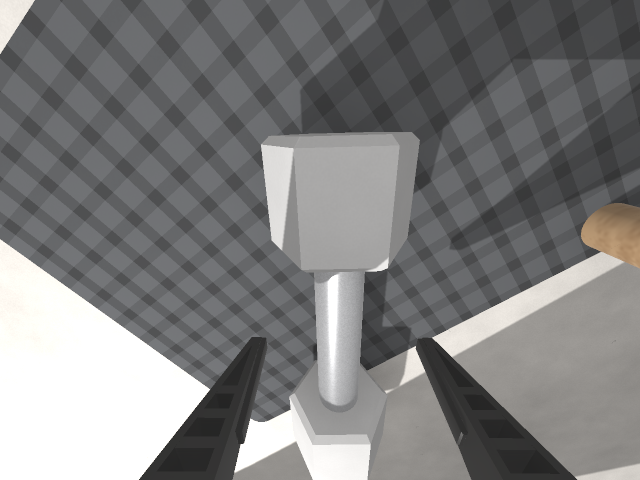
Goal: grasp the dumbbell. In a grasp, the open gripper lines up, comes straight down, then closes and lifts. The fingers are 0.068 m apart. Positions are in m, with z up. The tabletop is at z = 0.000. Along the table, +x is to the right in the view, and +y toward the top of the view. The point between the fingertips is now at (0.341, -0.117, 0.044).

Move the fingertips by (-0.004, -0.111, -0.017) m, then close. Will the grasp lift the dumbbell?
No

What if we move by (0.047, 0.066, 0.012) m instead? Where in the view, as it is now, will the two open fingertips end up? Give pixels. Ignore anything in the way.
(394, 212) and (617, 213)

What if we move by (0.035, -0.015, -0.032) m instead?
(338, 318) and (452, 319)
